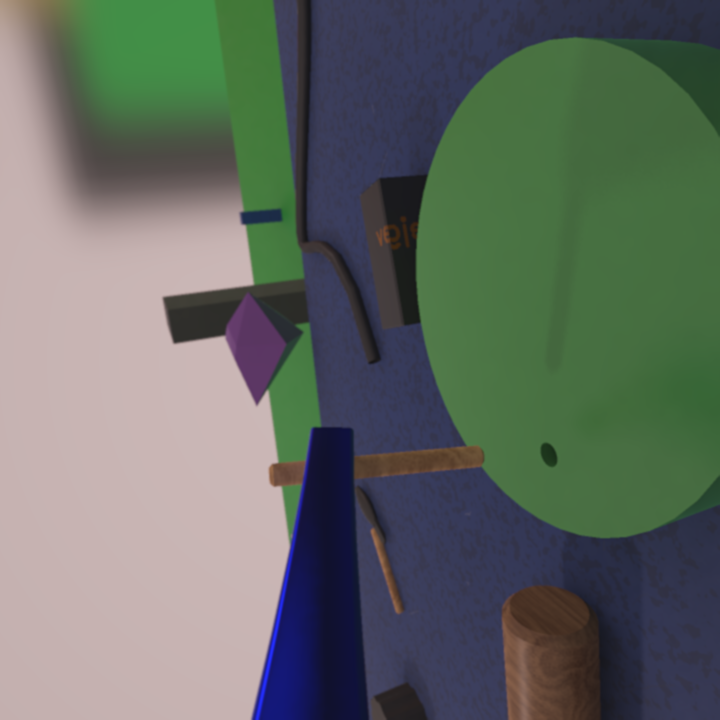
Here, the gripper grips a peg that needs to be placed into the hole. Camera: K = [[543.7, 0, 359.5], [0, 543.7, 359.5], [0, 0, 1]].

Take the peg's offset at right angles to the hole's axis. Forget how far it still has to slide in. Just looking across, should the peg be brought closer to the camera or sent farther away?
closer
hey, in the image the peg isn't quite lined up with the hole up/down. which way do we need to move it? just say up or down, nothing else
down
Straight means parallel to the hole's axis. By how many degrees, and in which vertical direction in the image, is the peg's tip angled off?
9° down
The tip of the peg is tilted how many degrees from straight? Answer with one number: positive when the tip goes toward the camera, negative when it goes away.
+5°
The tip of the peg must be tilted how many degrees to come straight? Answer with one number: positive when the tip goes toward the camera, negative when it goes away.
-5°
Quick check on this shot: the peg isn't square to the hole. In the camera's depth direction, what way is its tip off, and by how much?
Toward the camera, 5°
